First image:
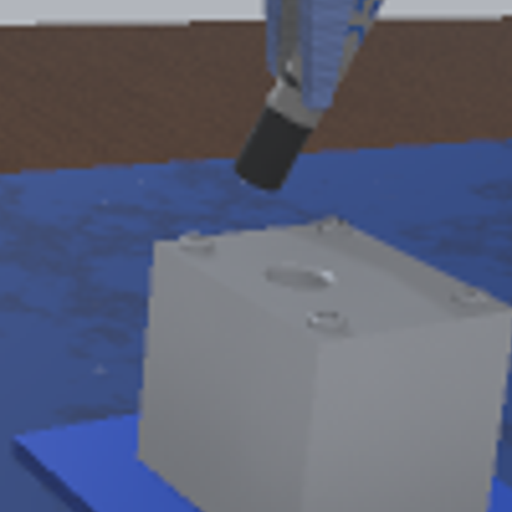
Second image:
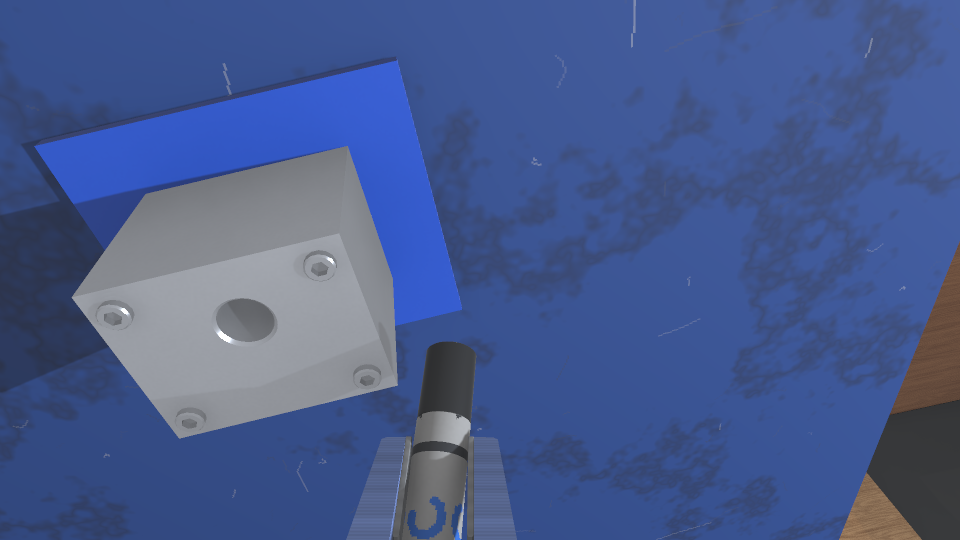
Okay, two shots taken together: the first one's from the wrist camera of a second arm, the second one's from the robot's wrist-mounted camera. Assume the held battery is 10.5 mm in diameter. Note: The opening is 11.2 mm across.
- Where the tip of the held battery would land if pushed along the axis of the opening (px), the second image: (448, 336)

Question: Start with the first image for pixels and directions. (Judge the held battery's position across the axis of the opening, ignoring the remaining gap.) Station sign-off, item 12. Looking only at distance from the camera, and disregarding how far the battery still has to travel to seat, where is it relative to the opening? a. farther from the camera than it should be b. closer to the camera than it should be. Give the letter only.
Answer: a

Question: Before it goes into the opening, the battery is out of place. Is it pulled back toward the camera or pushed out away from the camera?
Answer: Pushed out
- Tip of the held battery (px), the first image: (255, 178)

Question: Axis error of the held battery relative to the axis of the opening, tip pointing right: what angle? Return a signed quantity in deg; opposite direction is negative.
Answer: -22

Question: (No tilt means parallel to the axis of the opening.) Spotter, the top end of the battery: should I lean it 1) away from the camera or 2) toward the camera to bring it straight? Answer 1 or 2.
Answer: 1

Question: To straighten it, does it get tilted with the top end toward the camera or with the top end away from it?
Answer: Top away
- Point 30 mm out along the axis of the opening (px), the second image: (210, 443)
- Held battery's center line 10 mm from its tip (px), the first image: (279, 135)
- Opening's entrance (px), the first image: (299, 276)
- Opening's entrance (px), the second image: (245, 323)
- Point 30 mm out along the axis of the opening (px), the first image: (317, 109)
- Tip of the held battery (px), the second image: (451, 352)
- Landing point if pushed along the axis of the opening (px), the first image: (253, 203)
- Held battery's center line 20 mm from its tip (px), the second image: (441, 445)
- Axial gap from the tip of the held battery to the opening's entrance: 5.2 mm

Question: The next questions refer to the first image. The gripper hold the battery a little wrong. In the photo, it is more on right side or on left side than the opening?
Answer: Left side

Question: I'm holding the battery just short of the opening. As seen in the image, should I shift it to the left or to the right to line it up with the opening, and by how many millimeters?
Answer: To the right, 9.8 mm

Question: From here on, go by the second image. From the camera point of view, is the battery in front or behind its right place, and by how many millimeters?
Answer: Behind, 2.2 mm
